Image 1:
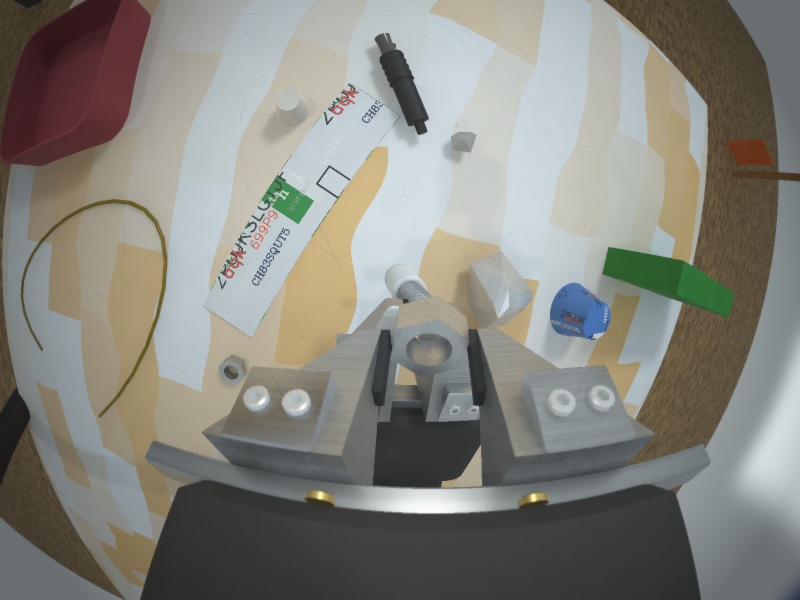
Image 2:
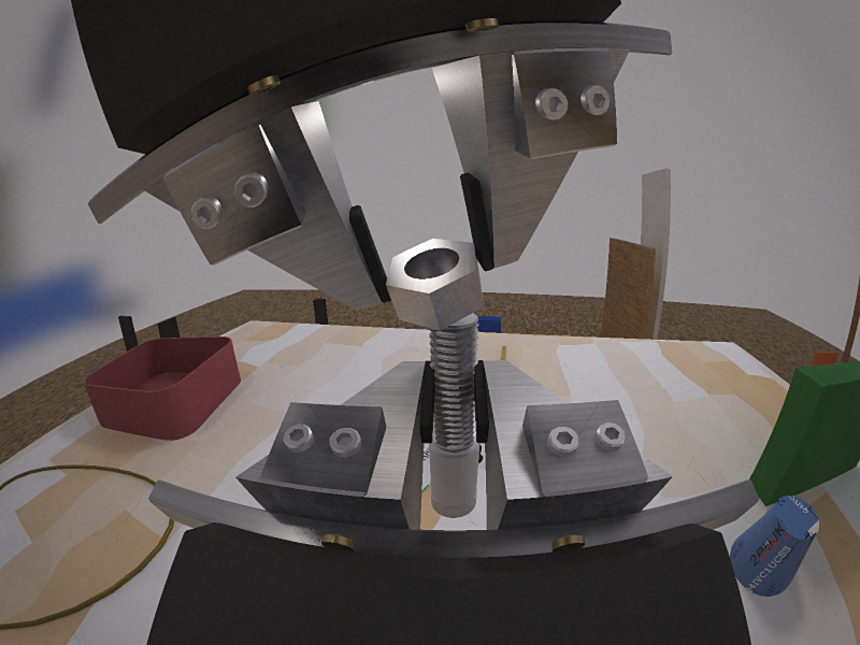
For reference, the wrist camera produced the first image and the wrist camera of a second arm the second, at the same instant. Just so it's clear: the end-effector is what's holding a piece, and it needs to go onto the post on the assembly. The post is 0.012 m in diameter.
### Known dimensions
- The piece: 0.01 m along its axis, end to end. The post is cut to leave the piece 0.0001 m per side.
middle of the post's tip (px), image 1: [433, 326]
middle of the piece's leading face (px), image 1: [428, 325]
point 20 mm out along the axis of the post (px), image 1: [454, 355]
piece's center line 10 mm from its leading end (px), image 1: [429, 349]
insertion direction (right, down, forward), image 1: [-0.16, -0.29, 0.94]
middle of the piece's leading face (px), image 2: [441, 298]
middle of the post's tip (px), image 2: [453, 317]
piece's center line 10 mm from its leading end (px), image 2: [431, 263]
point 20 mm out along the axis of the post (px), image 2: [451, 230]
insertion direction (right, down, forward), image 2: [0.04, 0.93, 0.36]
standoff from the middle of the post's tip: 4 mm
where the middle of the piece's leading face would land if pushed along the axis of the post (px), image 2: [441, 314]
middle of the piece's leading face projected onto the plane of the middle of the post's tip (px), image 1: [425, 320]
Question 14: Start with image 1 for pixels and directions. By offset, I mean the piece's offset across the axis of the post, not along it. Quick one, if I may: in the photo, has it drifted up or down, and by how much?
Up, 2 mm
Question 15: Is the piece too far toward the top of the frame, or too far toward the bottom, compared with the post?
Too far toward the top
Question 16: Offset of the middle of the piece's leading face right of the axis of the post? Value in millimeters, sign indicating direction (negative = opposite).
-3
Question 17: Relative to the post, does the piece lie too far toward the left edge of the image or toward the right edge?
It lies too far toward the left edge.
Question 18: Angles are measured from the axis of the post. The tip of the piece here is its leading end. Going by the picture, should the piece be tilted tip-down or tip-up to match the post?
tip-down
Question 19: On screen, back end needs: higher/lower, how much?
Higher, 19°
